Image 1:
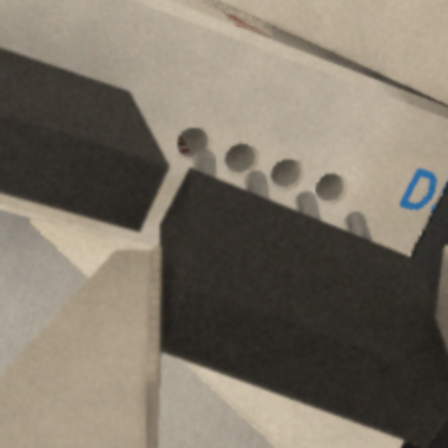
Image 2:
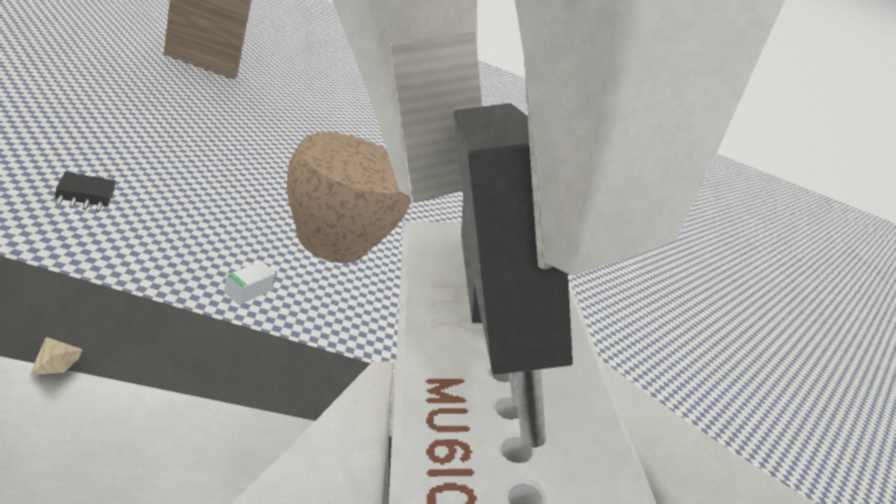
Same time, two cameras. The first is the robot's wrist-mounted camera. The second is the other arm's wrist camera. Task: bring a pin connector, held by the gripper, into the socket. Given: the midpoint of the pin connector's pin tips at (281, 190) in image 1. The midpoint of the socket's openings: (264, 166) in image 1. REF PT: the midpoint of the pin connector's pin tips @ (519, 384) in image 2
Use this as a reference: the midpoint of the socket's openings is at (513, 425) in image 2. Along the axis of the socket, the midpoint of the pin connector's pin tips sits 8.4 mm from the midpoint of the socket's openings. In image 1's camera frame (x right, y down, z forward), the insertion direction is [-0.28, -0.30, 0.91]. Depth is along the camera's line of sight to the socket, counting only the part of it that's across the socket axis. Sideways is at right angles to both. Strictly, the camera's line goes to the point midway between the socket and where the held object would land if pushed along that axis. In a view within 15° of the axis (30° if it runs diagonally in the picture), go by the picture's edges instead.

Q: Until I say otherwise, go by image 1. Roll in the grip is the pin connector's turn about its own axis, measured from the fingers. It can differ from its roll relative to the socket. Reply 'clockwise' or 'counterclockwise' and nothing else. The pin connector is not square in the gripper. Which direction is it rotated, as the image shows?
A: clockwise
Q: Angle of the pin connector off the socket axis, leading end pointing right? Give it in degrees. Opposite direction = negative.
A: 13.0
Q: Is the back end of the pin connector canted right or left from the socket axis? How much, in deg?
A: Left, 13.0°
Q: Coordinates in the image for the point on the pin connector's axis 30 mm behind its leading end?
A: (305, 323)
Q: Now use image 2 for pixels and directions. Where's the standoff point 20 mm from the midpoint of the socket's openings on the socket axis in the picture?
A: (527, 323)
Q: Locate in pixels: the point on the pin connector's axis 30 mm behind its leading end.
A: (500, 185)
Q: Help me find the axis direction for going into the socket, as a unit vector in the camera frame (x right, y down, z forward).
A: [-0.03, 0.86, 0.52]
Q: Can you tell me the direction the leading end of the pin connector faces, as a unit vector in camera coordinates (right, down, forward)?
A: [0.13, 0.93, 0.34]
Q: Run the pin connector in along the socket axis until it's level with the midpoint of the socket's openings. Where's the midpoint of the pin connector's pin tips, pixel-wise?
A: (513, 424)
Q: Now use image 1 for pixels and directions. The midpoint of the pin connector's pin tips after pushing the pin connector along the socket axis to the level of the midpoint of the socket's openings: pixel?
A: (262, 165)
